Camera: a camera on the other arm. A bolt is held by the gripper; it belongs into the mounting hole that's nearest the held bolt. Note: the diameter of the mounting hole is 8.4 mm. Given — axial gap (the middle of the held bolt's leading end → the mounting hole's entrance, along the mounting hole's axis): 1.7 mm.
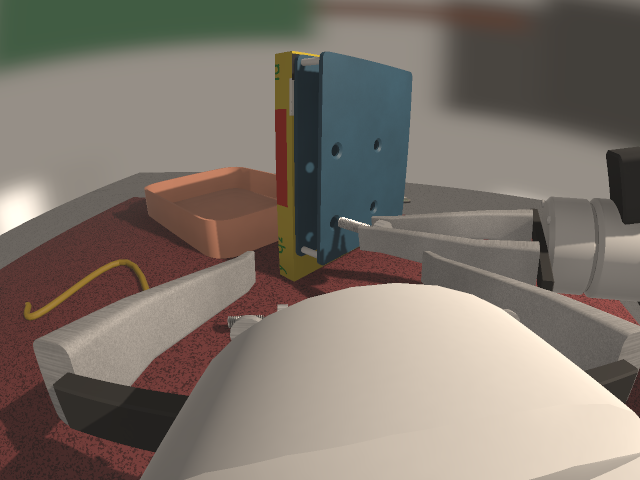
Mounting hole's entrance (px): (335, 222)
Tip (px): (340, 221)
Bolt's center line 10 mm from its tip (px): (351, 225)
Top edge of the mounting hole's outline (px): (336, 217)
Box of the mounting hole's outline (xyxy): [331, 217, 338, 228]
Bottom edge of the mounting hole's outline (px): (333, 228)
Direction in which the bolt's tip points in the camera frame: [-0.76, -0.29, 0.59]
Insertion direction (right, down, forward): [-0.76, -0.29, 0.59]
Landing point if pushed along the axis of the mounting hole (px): (338, 221)
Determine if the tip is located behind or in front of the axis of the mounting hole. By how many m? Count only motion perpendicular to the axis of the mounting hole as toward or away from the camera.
0.0041 m behind
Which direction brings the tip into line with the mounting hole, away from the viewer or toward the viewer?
Toward
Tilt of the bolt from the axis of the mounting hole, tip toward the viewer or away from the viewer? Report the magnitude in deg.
0.0°
